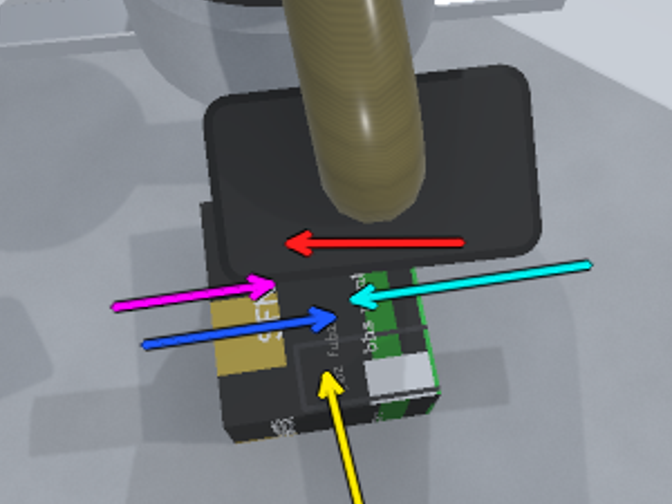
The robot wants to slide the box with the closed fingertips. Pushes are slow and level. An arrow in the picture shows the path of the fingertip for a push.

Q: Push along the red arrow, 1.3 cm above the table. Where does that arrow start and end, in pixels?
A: From [460, 242] to [290, 243]

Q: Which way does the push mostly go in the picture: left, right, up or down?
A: left

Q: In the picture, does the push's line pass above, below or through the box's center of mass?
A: Above it

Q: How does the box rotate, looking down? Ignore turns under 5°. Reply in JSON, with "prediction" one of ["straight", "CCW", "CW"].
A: {"prediction": "CCW"}
